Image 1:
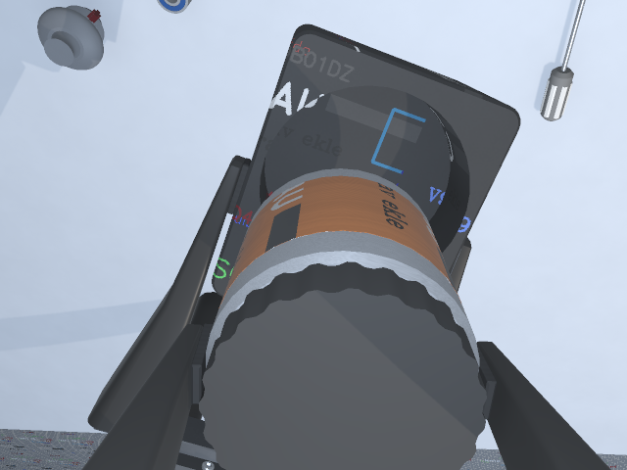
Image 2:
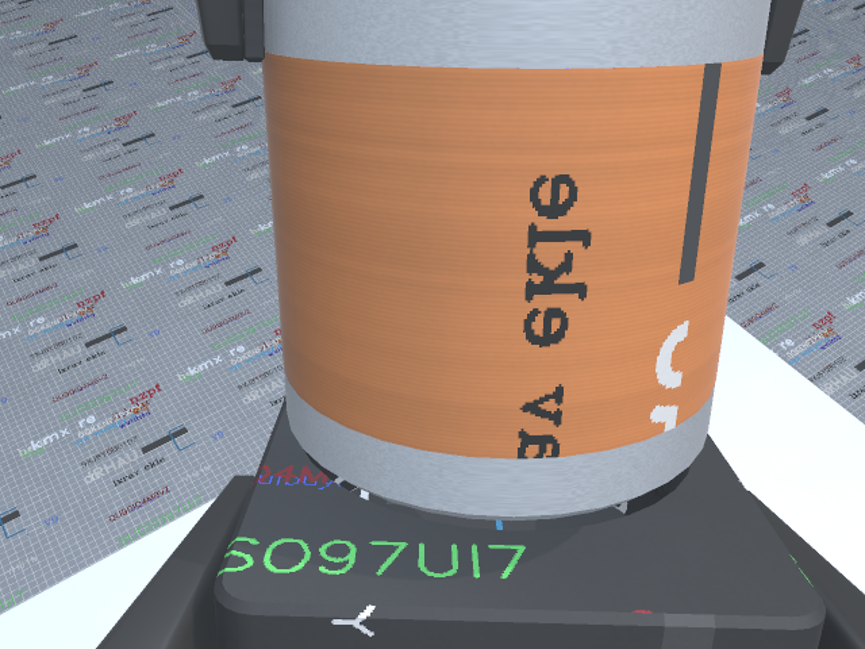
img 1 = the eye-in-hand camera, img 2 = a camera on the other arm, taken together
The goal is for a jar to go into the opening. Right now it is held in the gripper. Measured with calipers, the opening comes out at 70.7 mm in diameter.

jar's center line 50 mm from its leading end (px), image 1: (340, 342)
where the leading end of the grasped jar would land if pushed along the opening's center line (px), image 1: (337, 245)
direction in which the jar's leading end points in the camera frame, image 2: [0.00, 0.93, 0.38]
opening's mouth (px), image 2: (492, 419)
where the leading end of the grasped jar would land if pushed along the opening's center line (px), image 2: (489, 477)
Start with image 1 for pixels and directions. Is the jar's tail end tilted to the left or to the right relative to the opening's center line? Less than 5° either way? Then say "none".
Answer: none
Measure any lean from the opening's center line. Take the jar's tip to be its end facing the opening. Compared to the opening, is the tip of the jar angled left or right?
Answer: Right.
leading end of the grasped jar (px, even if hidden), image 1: (339, 259)
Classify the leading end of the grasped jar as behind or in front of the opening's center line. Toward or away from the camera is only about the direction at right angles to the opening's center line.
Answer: behind
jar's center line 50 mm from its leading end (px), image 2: (505, 69)
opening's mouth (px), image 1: (364, 193)
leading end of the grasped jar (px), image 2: (494, 407)
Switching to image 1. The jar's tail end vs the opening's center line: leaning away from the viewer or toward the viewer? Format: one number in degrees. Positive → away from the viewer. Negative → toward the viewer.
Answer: 1
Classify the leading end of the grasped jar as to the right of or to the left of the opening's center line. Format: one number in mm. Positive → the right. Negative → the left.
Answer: -13.1
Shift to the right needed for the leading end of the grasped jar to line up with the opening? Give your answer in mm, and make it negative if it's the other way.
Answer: 13.1
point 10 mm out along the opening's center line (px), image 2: (496, 369)
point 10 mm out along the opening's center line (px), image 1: (367, 202)
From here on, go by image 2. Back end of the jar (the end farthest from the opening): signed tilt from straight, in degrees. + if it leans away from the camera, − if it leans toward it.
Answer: -3°
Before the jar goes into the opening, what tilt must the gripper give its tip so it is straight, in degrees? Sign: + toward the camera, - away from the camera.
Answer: +3°
